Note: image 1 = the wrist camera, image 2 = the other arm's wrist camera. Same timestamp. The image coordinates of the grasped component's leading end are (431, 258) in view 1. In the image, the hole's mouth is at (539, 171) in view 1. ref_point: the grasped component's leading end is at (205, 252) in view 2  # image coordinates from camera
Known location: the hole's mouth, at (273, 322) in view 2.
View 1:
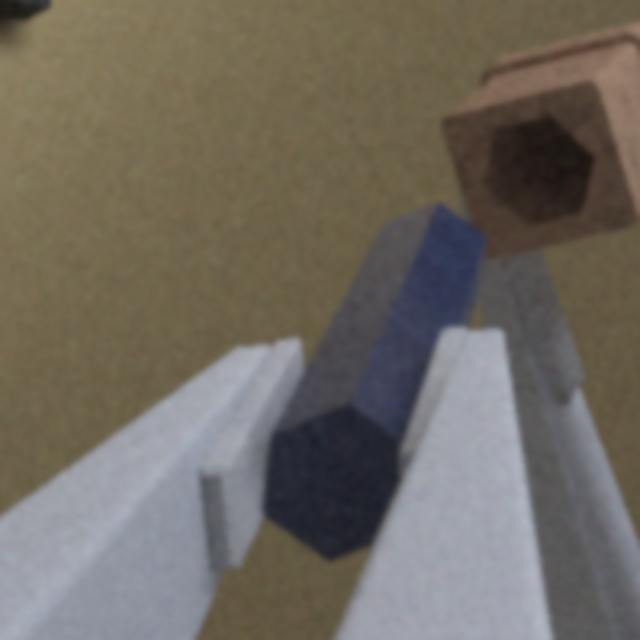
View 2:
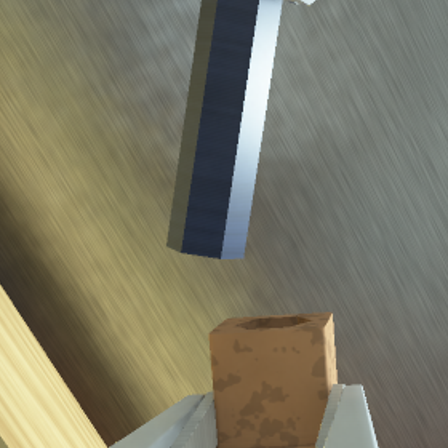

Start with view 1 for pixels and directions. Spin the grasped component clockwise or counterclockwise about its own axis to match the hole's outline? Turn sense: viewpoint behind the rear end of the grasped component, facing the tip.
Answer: Clockwise

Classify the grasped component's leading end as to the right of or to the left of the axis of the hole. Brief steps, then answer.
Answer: Tip at (431, 258), hole at (539, 171)
Gap along the axis ≈ 13.3 mm
Pushed straight in, it lands at (468, 221)
Its miss has a component of 72.9 px left
Scale that way ≈ 8.45 px/mm
Offset = 72.9 / 8.45 = 8.6 mm
Answer: Left

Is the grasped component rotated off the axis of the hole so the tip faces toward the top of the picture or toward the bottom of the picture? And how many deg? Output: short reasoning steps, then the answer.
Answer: Tip at (431, 258)
50 mm back along its center line: (367, 414)
If it were straight, that would be at (243, 446)
The difference has a component of 33.6 px toward the top of the picture
At about 11.05 px/mm, that's 33.6 / 11.05 = 3.0 mm
Its rear end leans asin(3.0 / 50) = 3° that way, so its tip points toward the bottom of the picture
Answer: 3° down

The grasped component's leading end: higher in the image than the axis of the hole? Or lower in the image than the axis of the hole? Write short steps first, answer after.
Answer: Tip at (431, 258), hole at (539, 171)
Gap along the axis ≈ 13.3 mm
Pushed straight in, it lands at (468, 221)
Its miss has a component of 53.3 px toward the bottom of the picture
Scale that way ≈ 8.36 px/mm
Offset = 53.3 / 8.36 = 6.4 mm
Answer: Lower

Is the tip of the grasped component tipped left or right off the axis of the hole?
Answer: Left

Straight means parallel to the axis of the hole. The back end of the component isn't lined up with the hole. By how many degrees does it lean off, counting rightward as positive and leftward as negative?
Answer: +12°

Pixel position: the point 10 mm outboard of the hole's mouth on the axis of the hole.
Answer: (514, 196)

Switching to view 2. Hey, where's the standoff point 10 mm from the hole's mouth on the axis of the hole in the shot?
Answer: (269, 266)

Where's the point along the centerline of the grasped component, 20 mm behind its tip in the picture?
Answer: (222, 135)

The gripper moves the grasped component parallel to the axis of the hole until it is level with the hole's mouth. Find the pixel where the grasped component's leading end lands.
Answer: (211, 329)

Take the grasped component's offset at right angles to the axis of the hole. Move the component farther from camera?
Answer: Yes

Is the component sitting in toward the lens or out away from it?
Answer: in

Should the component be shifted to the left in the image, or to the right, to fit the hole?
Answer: It should be shifted to the right.
